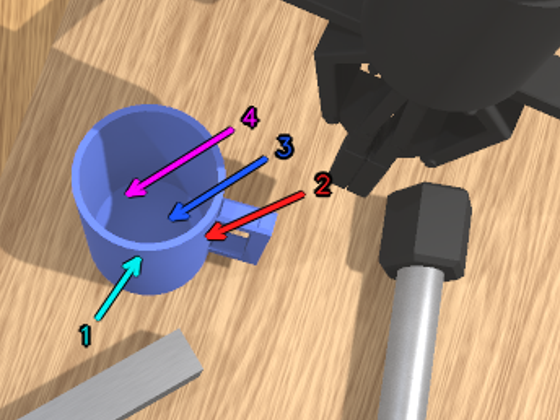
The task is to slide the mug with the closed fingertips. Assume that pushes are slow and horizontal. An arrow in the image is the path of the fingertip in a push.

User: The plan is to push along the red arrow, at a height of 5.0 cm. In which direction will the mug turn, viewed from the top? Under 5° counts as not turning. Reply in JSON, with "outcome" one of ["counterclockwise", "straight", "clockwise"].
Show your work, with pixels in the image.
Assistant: The push goes from (302, 194) to (209, 236).
In the image, it goes mostly left.
The center of mass is at (160, 216). Projected to the push's height, it's at (160, 206).
The push's line passes below the center of mass.
Pushing left, below the center of mass, turns it clockwise.
Answer: {"outcome": "clockwise"}
